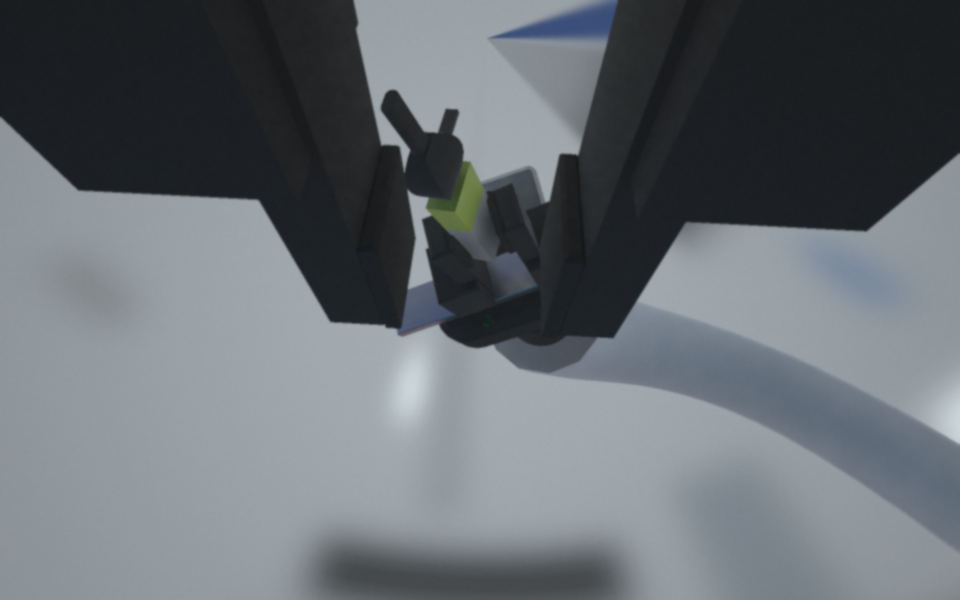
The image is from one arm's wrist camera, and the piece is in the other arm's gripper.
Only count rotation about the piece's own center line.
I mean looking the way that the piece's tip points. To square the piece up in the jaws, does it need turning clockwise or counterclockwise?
Clockwise
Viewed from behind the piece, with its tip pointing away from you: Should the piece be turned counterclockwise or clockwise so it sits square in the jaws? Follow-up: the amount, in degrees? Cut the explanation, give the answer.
31 deg clockwise
